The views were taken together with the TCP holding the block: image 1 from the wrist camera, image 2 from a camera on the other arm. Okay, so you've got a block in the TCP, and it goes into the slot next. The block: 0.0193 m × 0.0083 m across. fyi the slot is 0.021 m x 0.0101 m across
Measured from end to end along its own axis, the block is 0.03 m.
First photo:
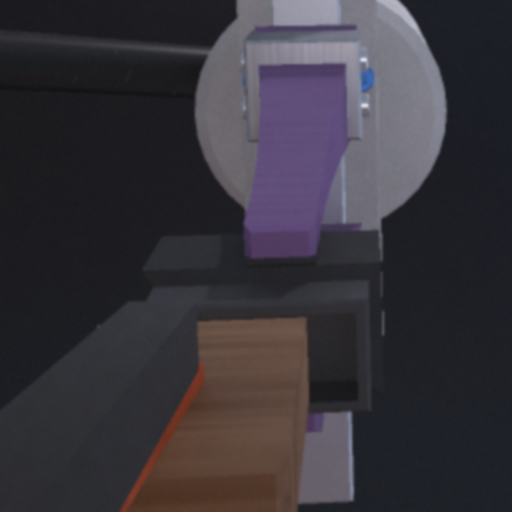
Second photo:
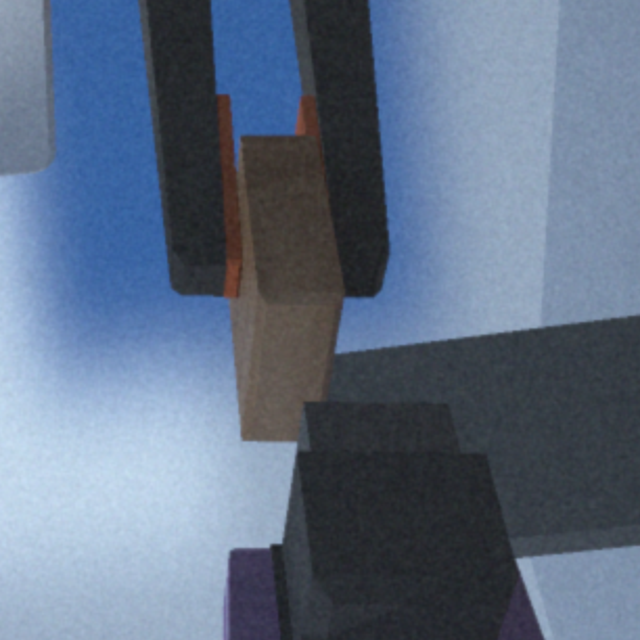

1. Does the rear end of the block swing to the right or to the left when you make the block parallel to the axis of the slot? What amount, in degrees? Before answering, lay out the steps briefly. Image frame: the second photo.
Tip at (291, 376)
30 mm back along its center line: (269, 208)
If it were straight, that would be at (269, 209)
The difference has a component of 0.1 px to the right
At about 8.79 px/mm, that's 0.1 / 8.79 = 0.0 mm
Its rear end leans asin(0.0 / 30) = 0° that way
Final answer: 0°
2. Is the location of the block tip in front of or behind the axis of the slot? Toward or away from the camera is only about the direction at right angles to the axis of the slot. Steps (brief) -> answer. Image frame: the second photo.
The second photo: tip at (291, 376), slot at (356, 495)
The first photo: tip at (206, 359), slot at (259, 361)
Let g be the gap along the axis, d the offset away from the second photo's camera, and s the offset to the right in the second photo
s ≈ -4.4 mm
In the second photo it looks 12.8 mm out along the axis: 0.71 g - 0.7 d - 0.02 s = 12.8
In the first photo it looks -4.9 mm across the axis (right is positive): 1.0 d = -4.9
Solving: g = 13.1 mm, d = -4.9 mm
Final answer: In front
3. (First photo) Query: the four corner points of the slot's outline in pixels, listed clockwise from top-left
(156, 320), (356, 312), (358, 400), (161, 409)
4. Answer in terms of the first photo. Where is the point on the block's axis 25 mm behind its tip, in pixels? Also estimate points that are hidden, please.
(162, 486)
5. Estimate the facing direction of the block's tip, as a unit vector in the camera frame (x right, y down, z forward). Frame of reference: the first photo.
[-0.08, -0.17, 0.98]
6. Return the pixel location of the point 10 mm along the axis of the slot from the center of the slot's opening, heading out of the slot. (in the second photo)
(344, 425)
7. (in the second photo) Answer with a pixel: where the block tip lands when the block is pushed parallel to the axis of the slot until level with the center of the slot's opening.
(303, 466)
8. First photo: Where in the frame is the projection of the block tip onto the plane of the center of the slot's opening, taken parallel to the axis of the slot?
(221, 313)
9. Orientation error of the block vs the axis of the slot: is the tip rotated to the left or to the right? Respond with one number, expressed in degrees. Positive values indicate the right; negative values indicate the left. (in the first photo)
0
